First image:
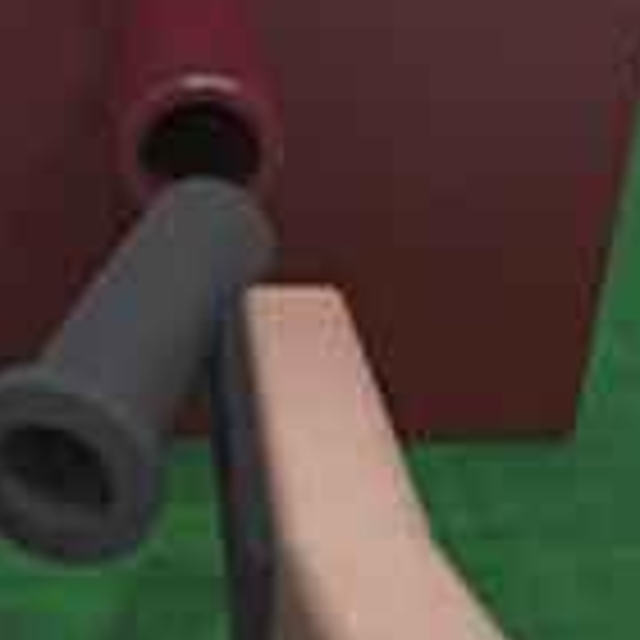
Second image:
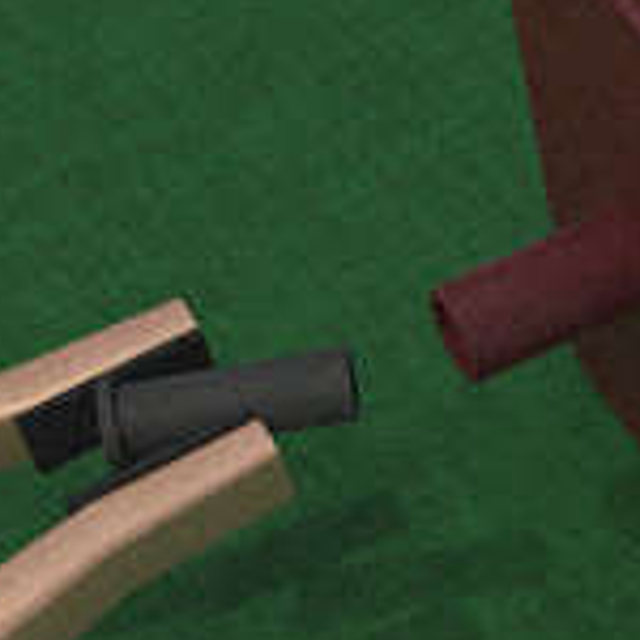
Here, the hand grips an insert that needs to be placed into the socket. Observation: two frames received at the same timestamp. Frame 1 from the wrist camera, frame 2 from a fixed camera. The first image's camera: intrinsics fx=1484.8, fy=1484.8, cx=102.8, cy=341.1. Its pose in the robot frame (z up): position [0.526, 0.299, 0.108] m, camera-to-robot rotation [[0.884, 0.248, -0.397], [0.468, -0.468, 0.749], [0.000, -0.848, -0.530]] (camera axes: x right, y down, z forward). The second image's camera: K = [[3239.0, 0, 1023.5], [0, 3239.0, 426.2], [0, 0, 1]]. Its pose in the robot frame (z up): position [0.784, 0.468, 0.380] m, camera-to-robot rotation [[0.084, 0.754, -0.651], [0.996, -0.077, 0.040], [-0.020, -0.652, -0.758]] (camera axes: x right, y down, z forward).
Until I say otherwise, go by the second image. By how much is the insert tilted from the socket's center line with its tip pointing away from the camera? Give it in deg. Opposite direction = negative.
-15
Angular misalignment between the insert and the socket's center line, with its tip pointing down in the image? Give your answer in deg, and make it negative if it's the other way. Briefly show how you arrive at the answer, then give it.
Tip at (353, 382)
30 mm back along its center line: (130, 422)
If it were straight, that would be at (147, 476)
The difference has a component of 56.7 px up in the image
At about 7.51 px/mm, that's 56.7 / 7.51 = 7.5 mm
Its rear end leans asin(7.5 / 30) = 14° that way, so its tip points down in the image
Final answer: 14
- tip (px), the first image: (209, 237)
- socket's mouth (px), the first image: (199, 157)
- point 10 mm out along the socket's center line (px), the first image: (206, 209)
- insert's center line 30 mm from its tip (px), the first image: (70, 451)
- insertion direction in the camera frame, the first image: [0.00, -0.53, 0.85]
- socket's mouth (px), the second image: (452, 337)
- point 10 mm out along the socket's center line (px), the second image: (386, 367)
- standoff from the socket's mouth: 14.9 mm
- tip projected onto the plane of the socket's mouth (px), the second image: (452, 337)
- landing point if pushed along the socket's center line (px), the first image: (199, 157)
